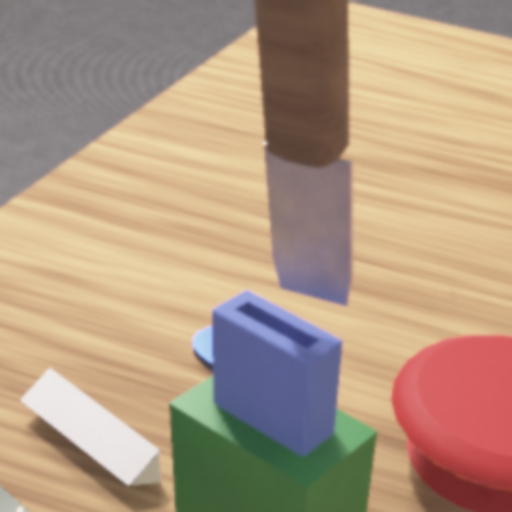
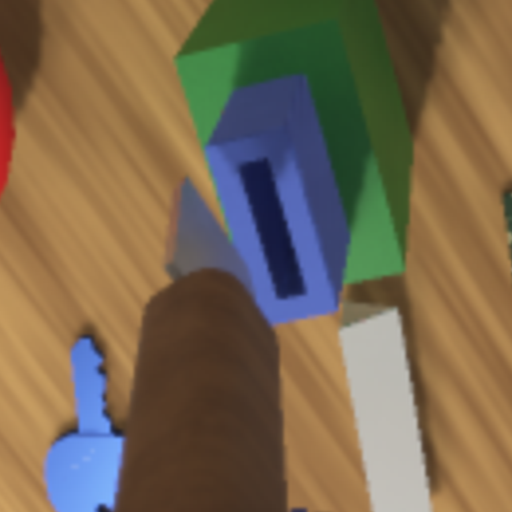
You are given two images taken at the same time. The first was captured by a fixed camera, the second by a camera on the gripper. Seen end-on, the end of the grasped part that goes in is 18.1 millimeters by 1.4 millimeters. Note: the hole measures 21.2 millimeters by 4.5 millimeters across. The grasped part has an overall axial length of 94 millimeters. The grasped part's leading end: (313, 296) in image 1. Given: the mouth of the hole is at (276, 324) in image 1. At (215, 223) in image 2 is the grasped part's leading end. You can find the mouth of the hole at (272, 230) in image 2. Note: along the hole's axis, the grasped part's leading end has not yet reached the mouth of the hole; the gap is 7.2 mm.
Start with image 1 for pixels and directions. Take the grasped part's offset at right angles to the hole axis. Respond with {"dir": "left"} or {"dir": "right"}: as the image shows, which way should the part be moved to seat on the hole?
{"dir": "left"}
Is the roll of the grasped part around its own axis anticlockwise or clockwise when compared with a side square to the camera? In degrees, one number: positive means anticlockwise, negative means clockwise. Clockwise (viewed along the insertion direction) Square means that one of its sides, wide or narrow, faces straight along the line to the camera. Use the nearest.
-25
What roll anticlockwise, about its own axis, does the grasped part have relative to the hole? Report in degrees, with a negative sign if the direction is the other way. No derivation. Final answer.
16
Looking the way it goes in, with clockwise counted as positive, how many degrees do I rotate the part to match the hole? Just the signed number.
+16
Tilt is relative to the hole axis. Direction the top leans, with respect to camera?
Toward the camera.
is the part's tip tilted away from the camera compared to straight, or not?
yes
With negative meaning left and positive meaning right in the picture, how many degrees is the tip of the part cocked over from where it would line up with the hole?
5°
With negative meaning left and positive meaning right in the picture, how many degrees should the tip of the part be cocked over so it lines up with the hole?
-5°
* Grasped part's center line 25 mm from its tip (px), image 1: (309, 198)
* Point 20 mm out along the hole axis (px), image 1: (279, 245)
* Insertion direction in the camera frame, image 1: [-0.11, 0.74, 0.66]
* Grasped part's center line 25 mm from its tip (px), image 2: (212, 292)
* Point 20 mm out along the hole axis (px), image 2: (255, 288)
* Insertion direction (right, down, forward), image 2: [0.19, -0.42, 0.89]
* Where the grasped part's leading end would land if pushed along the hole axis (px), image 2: (223, 204)
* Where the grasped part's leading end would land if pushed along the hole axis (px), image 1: (312, 323)
